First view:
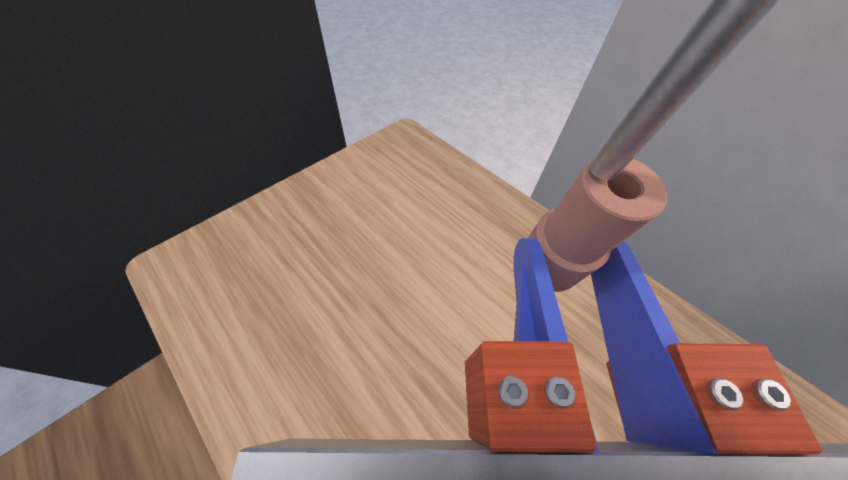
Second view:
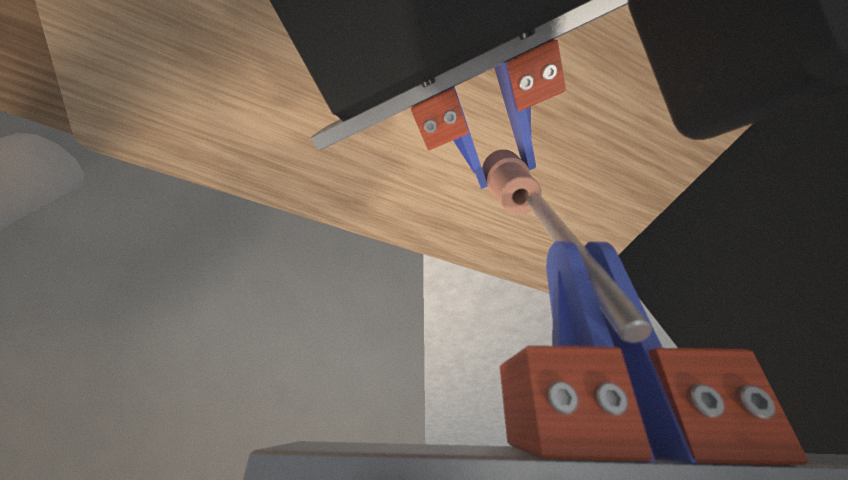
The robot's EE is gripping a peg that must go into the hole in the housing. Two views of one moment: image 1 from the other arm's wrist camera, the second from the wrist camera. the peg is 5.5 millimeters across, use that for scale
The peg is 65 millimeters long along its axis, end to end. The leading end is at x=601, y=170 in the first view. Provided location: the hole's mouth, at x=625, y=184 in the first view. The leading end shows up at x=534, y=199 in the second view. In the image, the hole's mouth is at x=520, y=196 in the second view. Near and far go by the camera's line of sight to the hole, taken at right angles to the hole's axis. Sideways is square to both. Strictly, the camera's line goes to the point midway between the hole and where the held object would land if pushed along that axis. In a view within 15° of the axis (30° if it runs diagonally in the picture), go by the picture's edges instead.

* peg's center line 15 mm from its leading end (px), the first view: x=659, y=101
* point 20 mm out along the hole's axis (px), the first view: x=720, y=86
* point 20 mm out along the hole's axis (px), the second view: x=537, y=219
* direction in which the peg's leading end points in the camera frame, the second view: [0.04, -0.49, 0.87]
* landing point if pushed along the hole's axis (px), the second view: x=533, y=198
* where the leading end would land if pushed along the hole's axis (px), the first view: x=599, y=173
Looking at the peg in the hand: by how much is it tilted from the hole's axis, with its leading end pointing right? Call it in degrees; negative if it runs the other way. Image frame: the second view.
1
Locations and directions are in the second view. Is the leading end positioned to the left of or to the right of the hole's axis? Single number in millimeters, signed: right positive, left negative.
4.8
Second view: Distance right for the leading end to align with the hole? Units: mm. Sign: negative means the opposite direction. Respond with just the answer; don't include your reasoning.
-4.8
